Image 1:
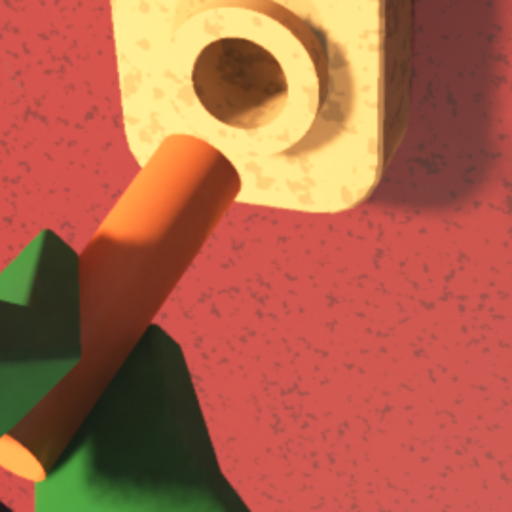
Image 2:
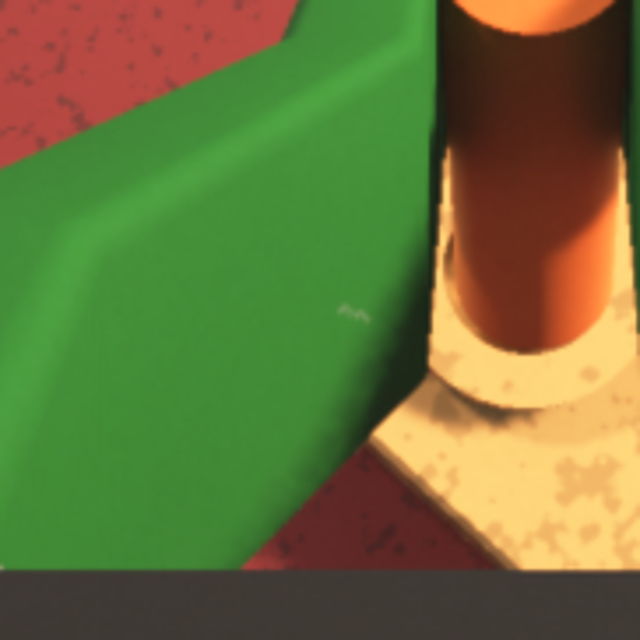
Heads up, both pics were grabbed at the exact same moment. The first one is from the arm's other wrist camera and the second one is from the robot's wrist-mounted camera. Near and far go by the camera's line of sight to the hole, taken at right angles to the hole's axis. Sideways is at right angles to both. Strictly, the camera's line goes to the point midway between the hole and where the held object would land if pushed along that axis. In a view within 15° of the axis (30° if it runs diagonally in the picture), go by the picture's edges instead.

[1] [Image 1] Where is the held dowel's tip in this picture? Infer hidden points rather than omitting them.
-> (200, 167)
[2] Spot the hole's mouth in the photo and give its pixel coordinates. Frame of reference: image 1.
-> (239, 84)
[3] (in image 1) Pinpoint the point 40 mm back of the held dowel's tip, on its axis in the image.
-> (6, 441)
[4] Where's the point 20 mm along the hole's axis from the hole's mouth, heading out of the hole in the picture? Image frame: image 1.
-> (178, 162)
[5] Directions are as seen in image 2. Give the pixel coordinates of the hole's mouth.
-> (527, 268)
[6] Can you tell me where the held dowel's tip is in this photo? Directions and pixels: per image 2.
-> (534, 276)
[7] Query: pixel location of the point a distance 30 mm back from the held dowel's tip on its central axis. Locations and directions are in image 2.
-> (534, 51)
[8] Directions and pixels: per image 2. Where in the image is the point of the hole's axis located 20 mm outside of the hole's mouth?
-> (562, 244)
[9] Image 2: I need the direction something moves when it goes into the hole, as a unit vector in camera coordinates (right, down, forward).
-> [-0.12, 0.21, 0.97]
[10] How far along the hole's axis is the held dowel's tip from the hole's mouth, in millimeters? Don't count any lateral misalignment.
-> 20.4 mm
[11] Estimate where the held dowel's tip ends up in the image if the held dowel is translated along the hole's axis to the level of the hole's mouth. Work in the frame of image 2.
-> (502, 297)
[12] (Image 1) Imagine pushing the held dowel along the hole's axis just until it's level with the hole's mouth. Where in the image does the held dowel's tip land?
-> (261, 86)
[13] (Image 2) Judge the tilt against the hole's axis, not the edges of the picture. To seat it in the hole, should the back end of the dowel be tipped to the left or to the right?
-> right
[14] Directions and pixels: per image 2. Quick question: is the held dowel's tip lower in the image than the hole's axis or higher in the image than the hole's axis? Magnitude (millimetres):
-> Lower, 2.2 mm
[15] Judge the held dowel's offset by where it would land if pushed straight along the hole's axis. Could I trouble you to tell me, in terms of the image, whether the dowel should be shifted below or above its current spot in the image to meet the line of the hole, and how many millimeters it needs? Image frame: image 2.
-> Above, 2.2 mm
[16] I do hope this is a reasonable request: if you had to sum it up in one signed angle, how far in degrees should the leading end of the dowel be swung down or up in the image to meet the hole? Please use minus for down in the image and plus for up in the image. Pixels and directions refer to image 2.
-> +21°
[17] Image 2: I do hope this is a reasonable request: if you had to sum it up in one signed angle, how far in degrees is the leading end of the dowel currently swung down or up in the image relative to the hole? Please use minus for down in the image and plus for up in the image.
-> -21°
